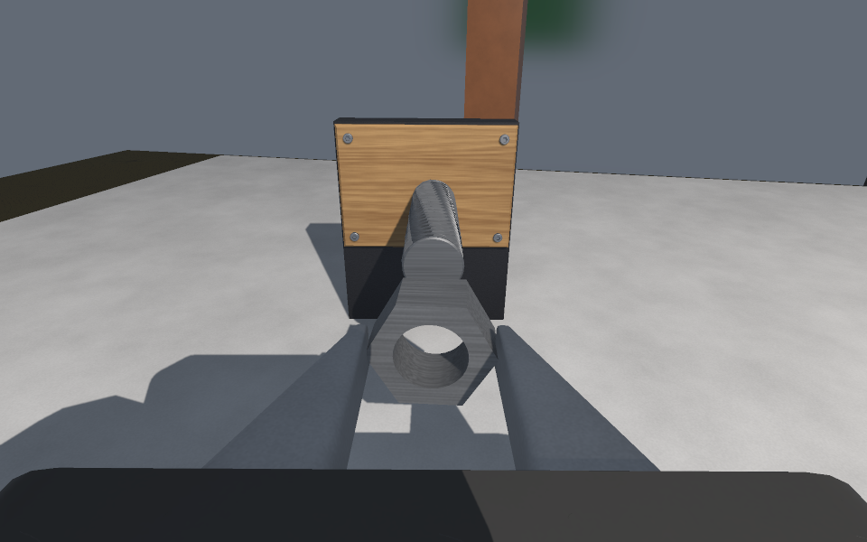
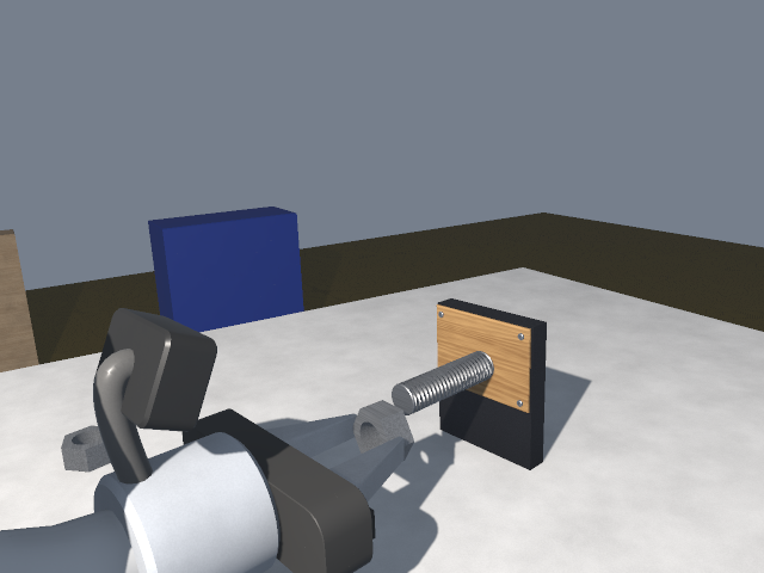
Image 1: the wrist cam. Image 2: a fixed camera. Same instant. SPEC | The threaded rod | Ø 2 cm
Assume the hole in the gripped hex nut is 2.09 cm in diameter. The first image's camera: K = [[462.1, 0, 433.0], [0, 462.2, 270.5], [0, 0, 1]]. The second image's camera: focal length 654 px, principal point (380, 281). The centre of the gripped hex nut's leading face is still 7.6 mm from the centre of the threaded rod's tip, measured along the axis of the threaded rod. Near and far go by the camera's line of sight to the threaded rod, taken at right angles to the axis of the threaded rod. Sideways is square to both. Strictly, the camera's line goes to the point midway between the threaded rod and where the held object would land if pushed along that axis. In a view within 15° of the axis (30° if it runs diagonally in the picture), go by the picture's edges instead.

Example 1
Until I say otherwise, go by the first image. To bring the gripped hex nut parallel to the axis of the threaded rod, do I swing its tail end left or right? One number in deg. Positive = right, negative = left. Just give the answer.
3
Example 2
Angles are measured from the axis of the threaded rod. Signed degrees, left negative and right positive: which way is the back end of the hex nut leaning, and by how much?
-3°
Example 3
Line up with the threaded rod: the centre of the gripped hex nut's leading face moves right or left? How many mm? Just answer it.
Left, 0.4 mm
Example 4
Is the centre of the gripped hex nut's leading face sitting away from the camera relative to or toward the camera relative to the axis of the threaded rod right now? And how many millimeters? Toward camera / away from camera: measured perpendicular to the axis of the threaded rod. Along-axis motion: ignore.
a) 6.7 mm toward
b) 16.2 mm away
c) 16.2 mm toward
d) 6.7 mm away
b
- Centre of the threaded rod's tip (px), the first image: (433, 266)
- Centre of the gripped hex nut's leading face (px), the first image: (434, 325)
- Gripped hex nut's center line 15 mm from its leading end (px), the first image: (431, 353)
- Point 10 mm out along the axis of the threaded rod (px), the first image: (433, 281)
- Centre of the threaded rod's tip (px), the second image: (402, 400)
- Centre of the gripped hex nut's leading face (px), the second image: (394, 429)
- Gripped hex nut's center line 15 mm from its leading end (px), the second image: (373, 438)
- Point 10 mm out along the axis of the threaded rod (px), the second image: (389, 405)
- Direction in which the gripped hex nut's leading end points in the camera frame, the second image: [0.78, -0.19, 0.59]
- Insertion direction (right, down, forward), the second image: [0.75, -0.20, 0.64]
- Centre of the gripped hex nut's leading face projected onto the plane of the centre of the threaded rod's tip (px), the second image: (403, 425)
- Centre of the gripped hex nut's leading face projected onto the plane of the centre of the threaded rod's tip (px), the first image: (434, 312)
